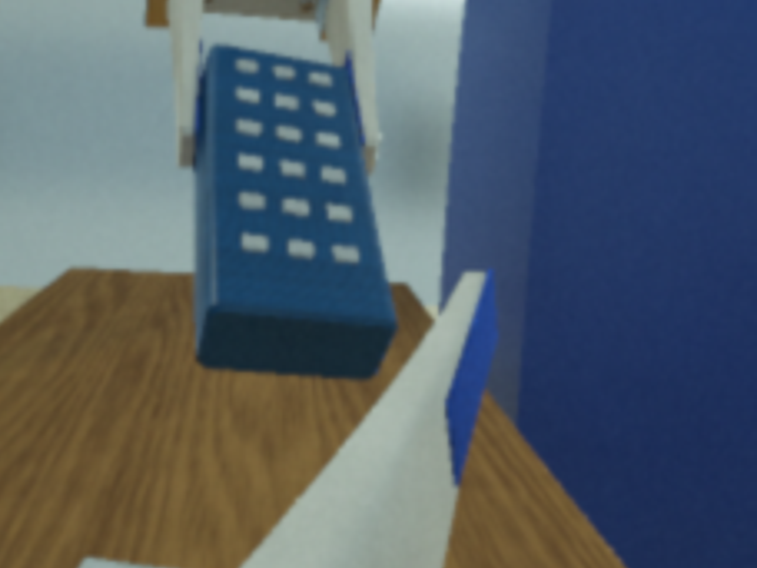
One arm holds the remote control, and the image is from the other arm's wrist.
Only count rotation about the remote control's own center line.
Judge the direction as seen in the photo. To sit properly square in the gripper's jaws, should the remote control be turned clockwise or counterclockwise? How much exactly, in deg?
7 deg counterclockwise
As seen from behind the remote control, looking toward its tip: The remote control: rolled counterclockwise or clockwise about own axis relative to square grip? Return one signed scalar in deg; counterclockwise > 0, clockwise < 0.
7
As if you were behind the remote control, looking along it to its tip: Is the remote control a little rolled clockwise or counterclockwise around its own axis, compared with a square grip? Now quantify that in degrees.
7 deg counterclockwise
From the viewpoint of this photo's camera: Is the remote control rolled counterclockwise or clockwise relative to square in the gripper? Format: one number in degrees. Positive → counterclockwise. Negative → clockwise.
-7
